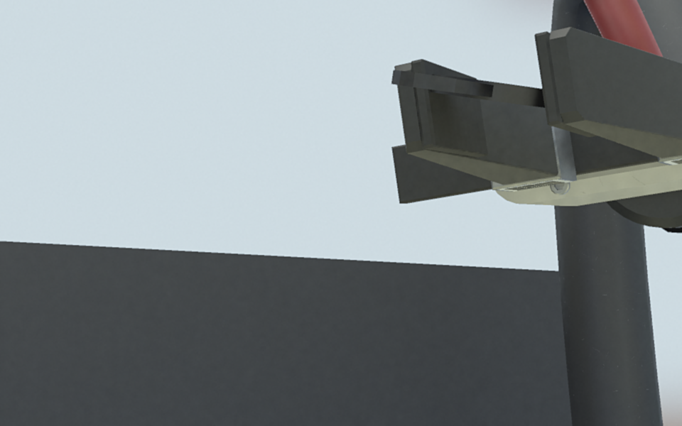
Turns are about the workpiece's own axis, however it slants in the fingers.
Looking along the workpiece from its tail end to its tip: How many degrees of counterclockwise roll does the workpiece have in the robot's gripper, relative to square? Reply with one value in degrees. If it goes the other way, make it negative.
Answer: 19
